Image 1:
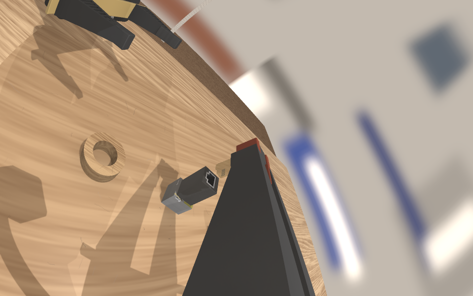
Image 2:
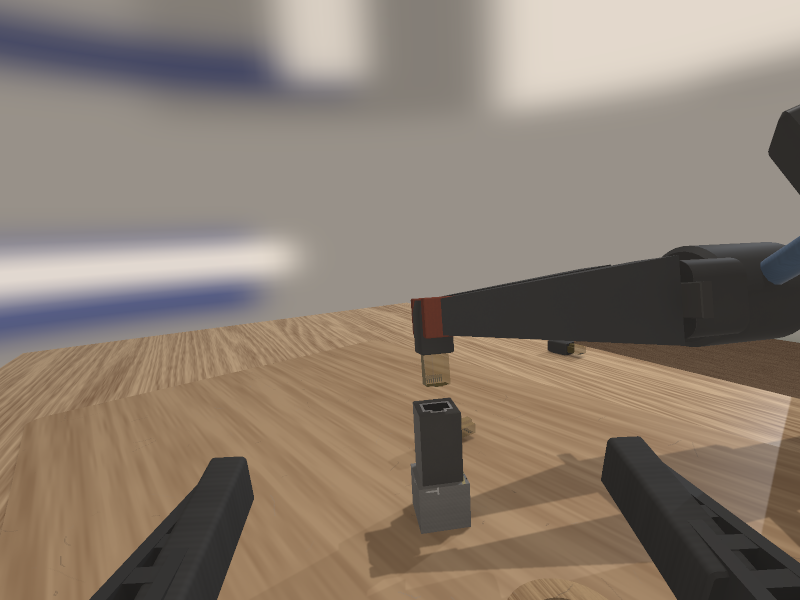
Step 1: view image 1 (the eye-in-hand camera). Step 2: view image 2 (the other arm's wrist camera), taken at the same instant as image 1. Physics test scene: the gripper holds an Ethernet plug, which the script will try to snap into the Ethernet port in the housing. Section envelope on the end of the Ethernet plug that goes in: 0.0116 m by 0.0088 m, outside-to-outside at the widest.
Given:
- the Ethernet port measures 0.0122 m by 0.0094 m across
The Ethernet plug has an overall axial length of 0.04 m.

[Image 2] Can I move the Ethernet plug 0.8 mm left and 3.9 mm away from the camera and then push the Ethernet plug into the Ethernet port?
No. Swing the Ethernet plug's rear end 8.5° toward the camera, pivoting on its tip. Roll it 4.6° clockwise, as seen from its rear end. Then make that move, and slide it straight in.

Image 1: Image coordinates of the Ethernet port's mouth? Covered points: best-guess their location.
[211, 179]

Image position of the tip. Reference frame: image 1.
[218, 171]

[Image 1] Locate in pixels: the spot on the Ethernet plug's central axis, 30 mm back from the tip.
[251, 158]

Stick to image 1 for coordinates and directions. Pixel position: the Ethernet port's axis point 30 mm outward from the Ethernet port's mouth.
[238, 164]

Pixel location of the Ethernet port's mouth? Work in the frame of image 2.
[435, 406]

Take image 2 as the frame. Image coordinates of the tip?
[436, 384]

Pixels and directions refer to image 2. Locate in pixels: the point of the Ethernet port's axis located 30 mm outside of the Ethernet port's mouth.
[433, 345]

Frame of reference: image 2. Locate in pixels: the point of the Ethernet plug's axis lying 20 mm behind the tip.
[433, 341]

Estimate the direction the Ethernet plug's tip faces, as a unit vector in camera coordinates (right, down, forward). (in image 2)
[0.07, 1.00, 0.00]

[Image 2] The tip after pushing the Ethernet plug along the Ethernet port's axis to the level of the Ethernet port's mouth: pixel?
[437, 409]

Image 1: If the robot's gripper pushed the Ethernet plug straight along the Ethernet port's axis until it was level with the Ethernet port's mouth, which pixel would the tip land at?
[208, 176]

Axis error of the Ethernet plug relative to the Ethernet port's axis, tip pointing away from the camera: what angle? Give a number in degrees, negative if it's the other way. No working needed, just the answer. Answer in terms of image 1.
-4.4

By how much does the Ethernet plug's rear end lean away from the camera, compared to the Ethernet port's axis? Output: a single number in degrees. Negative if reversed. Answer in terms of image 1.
+4.4
